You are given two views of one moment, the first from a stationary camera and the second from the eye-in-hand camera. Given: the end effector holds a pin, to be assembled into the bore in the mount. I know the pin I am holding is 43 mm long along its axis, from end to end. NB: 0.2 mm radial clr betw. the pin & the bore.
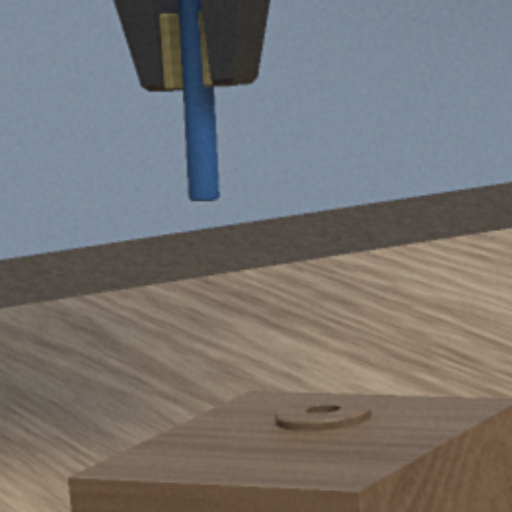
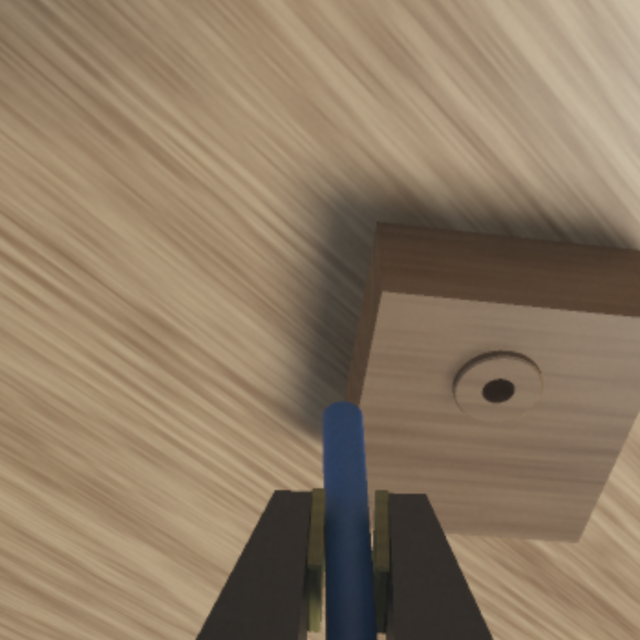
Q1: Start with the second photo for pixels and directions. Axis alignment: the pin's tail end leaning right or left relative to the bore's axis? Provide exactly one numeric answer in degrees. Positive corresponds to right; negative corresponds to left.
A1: 1

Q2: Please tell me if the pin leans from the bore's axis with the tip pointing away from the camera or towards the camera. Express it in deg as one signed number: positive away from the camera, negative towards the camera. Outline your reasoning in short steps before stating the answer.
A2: If it were straight, the pin would be seen about 44° from end-on
It's seen about 40° from end-on
Its tail end leans 44 - 40 = 4° towards the camera, so its tip points away from the camera
So: 4

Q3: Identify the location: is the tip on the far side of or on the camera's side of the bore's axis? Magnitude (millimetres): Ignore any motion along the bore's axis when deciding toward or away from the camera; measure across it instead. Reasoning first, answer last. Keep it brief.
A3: The second photo: tip at [342, 415], bore at [498, 391]
The first photo: tip at [204, 200], bore at [322, 409]
Let g be the gap along the axis, d the offset away from the second photo's camera, and s the offset to the right in the second photo
s ≈ -26.3 mm
In the second photo it looks -0.9 mm out along the axis: 0.69 g + 0.72 d + 0.07 s = -0.9
In the first photo it looks 41.2 mm out along the axis: 0.98 g - 0.21 d - 0.05 s = 41.2
Solving: g = 34.0 mm, d = -31.3 mm
So: camera's side, 31.3 mm
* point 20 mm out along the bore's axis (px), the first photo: [313, 299]
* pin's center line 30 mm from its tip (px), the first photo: [196, 39]
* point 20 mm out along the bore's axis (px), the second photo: [513, 467]
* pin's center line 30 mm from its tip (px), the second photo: [349, 573]
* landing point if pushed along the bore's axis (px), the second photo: [339, 278]
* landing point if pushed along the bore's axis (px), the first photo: [220, 376]

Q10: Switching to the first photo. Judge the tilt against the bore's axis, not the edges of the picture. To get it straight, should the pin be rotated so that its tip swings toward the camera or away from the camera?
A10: Away from the camera

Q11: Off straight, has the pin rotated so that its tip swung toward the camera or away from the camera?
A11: Toward the camera
